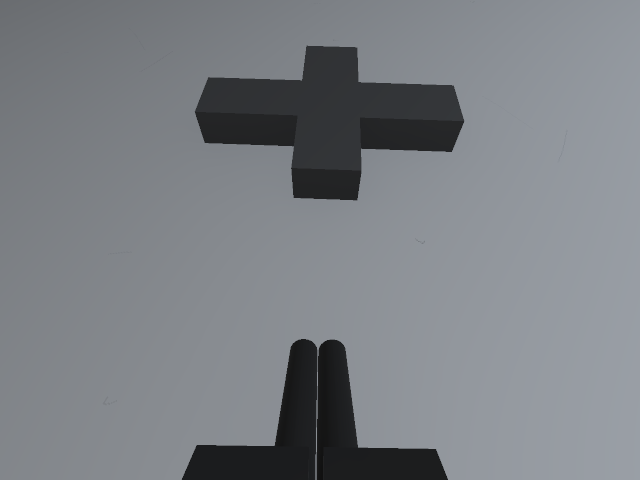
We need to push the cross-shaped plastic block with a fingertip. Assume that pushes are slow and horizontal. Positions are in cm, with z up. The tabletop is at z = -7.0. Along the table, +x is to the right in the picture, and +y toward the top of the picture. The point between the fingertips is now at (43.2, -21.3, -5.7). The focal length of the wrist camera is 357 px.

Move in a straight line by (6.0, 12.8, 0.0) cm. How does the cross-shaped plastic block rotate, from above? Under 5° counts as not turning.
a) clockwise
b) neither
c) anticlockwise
c

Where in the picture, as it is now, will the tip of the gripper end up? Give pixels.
(441, 94)

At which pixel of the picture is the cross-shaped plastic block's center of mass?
(328, 114)
